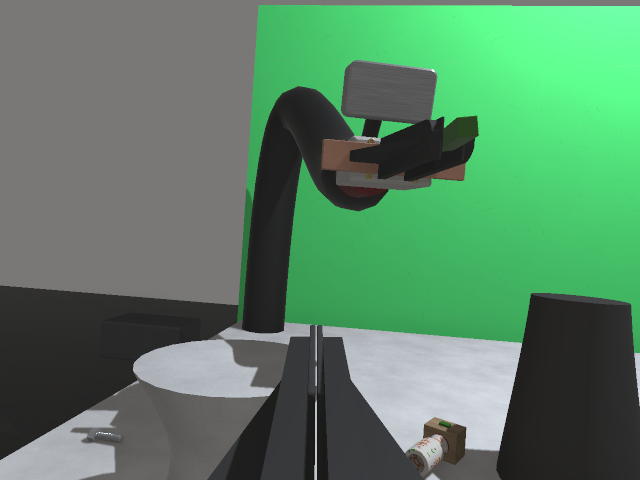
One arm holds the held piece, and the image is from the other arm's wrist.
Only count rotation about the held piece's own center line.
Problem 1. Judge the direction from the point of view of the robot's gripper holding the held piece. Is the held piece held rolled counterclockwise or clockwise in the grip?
Clockwise
